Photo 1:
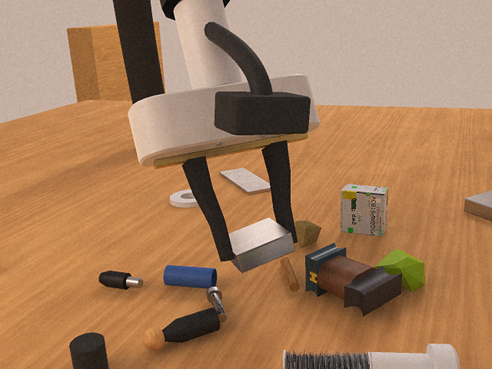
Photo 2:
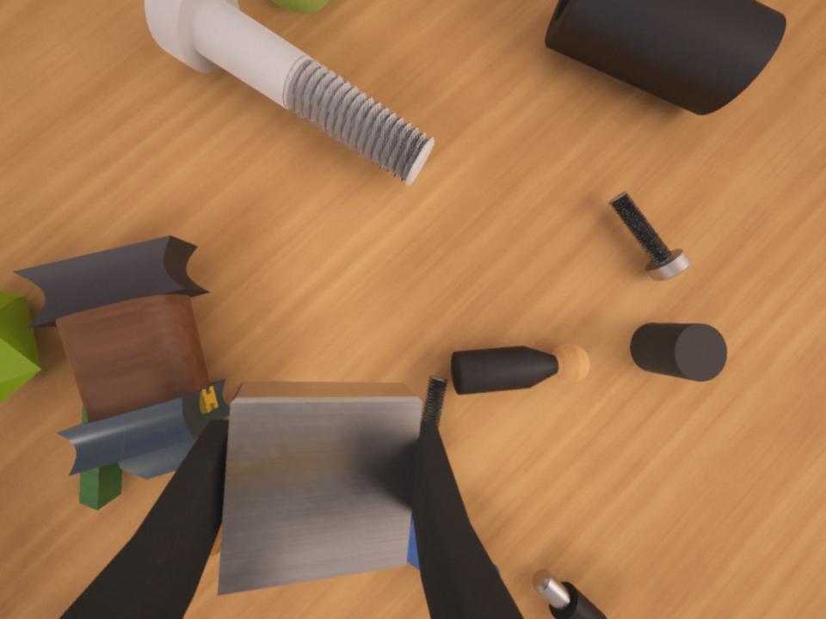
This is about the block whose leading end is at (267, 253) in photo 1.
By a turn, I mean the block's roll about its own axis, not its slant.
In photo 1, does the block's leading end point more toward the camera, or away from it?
Toward
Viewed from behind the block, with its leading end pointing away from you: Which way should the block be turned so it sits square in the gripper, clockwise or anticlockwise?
Anticlockwise
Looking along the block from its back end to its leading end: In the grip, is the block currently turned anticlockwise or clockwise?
Clockwise
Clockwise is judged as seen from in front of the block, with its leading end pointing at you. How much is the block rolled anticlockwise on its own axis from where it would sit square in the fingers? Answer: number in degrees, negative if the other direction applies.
9.2
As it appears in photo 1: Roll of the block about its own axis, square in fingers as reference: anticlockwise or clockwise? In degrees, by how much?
9.2° anticlockwise
